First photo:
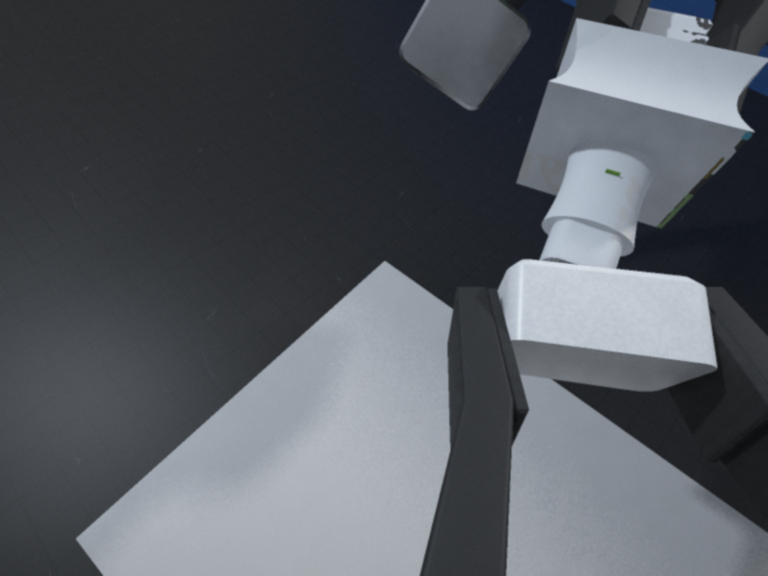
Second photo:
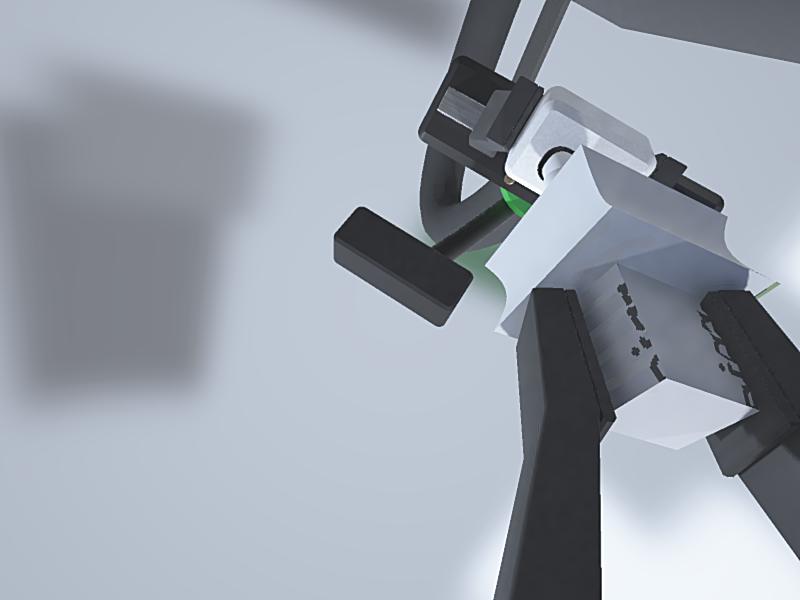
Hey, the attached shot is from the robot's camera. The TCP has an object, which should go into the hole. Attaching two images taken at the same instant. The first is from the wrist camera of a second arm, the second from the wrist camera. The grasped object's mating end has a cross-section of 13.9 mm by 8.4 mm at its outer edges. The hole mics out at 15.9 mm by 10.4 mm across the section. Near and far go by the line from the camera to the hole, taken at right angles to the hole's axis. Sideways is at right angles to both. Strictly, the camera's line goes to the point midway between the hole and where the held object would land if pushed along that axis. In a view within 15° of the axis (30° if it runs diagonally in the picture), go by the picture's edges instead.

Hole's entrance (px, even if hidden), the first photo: (581, 284)
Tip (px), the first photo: (573, 274)
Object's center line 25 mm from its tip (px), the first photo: (605, 179)
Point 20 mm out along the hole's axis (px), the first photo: (579, 200)
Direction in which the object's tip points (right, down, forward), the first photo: [-0.43, 0.84, -0.32]
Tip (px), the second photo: (568, 170)
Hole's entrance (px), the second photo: (568, 172)
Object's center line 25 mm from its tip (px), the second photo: (592, 228)
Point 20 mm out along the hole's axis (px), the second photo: (567, 205)
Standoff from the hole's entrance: 2.9 mm
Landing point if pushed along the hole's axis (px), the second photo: (568, 166)
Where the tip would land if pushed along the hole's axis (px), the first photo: (573, 287)

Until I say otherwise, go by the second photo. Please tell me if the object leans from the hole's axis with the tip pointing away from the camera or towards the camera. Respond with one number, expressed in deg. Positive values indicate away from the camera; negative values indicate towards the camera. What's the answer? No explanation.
-10

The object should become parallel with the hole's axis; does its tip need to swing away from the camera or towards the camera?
Away

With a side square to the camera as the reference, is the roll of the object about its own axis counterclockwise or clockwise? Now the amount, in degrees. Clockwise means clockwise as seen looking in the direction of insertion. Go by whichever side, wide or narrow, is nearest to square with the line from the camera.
33° counterclockwise

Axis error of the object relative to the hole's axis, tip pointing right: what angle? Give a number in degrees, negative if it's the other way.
-13

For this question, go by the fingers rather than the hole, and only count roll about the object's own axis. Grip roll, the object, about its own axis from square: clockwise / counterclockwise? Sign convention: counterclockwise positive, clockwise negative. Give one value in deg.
-25

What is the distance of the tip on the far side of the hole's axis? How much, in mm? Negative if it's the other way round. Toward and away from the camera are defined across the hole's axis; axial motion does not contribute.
-1.8

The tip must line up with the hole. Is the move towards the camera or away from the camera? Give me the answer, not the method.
Away

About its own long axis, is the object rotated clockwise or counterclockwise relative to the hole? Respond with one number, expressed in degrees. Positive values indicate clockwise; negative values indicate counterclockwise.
1

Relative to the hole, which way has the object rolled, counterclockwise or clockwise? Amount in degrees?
1° clockwise
